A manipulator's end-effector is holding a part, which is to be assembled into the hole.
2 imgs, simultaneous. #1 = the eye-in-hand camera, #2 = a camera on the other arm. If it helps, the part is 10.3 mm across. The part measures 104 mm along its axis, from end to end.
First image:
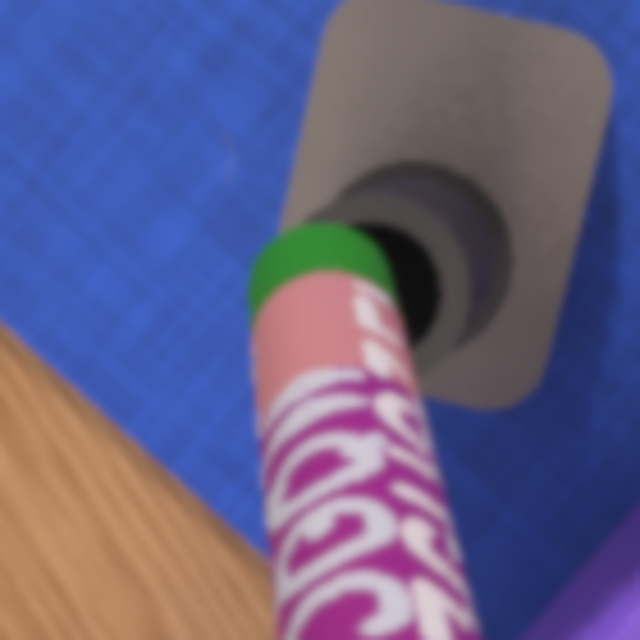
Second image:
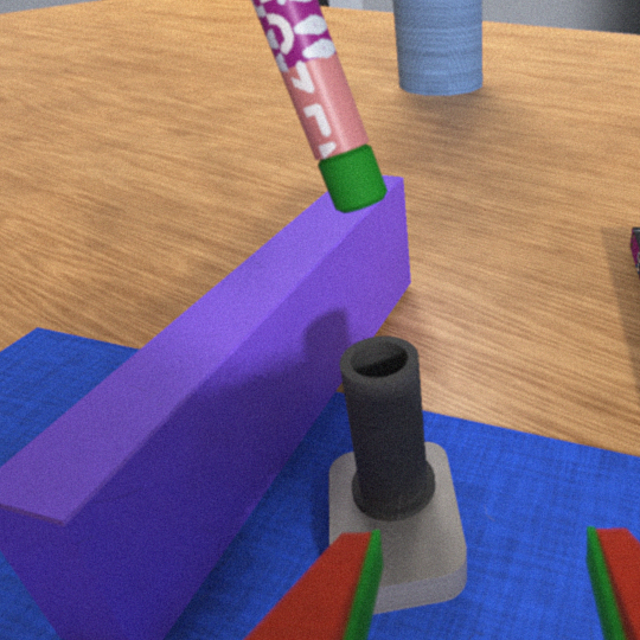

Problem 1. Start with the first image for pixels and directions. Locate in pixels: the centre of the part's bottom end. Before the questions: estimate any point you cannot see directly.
(318, 285)

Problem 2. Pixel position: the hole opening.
(371, 292)

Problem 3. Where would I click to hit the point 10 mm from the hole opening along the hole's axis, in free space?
(358, 302)

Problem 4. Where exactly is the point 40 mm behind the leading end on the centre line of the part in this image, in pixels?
(363, 556)

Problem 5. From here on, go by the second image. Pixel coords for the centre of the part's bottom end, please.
(363, 204)

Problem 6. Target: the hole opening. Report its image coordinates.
(379, 359)

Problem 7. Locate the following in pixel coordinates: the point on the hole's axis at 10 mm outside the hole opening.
(375, 322)

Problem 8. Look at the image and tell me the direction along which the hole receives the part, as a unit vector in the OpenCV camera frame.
[0.02, 0.84, 0.55]

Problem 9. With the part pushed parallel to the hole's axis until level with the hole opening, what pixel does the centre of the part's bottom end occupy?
(382, 370)

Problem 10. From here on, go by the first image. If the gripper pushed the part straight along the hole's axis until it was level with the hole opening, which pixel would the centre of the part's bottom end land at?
(377, 249)

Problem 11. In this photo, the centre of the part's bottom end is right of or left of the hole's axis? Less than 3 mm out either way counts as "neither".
neither

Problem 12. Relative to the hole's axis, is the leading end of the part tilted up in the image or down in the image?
Up

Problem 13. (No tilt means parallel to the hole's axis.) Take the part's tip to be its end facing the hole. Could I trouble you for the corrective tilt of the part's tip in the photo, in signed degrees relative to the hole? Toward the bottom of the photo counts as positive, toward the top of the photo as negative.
+17°

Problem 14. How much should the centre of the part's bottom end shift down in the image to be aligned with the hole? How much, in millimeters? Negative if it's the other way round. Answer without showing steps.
3.9

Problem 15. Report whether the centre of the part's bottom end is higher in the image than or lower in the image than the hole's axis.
Higher

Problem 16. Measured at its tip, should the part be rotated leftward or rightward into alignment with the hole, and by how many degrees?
Rightward, 11°

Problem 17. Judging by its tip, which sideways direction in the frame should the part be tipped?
Right
